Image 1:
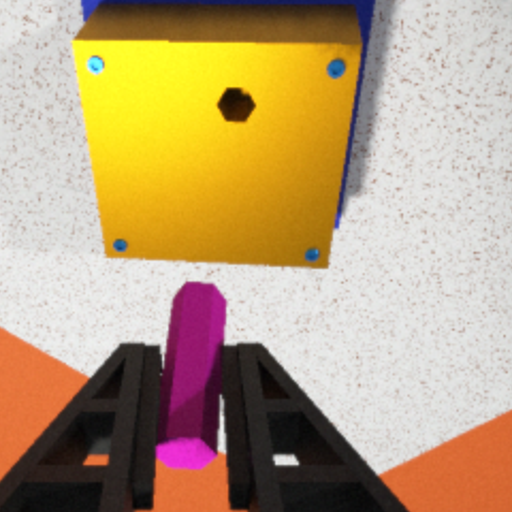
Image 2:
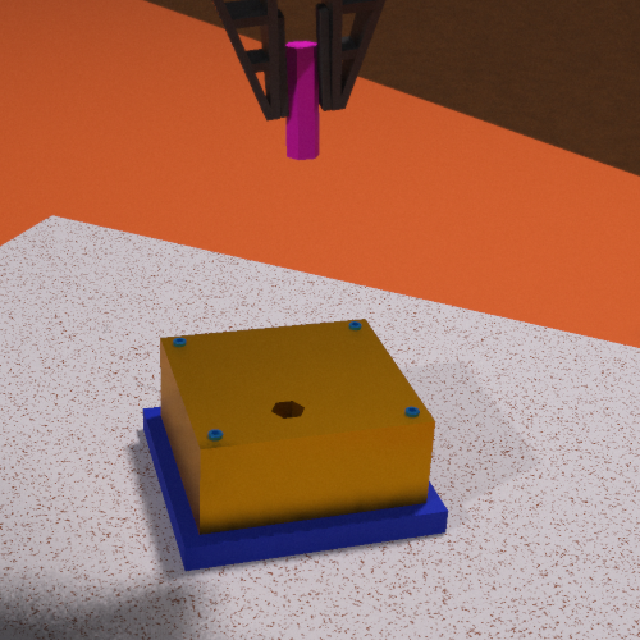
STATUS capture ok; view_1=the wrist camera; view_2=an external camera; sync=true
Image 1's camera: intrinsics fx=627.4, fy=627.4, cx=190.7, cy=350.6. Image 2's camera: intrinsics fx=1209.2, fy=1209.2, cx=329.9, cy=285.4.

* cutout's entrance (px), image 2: (288, 409)
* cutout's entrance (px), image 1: (236, 105)
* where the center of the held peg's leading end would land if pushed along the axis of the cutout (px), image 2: (290, 414)
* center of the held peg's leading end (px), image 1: (199, 299)
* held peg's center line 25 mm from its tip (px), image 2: (301, 62)
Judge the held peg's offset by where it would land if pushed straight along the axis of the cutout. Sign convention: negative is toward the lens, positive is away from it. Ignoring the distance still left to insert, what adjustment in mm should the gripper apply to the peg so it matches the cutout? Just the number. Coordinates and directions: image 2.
2.8
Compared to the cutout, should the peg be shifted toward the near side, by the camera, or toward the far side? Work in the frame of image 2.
Toward the far side, 2.8 mm.
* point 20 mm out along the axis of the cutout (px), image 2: (290, 351)
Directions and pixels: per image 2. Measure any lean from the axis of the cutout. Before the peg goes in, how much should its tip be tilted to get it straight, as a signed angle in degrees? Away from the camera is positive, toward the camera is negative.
+3°
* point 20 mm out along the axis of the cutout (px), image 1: (229, 141)
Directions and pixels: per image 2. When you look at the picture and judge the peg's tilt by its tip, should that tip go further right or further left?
The tip should go further left.
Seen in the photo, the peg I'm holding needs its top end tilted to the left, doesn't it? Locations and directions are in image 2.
No
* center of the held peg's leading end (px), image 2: (303, 155)
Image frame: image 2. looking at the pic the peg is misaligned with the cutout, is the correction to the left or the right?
to the left
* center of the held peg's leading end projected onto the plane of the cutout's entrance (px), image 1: (236, 94)
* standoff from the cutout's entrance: 81.6 mm
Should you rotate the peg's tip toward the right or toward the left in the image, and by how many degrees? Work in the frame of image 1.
Toward the right, 3°
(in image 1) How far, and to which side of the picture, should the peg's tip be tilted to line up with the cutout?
3° to the right
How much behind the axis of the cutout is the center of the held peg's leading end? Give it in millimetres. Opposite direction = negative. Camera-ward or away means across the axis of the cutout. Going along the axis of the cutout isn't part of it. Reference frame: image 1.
-2.9
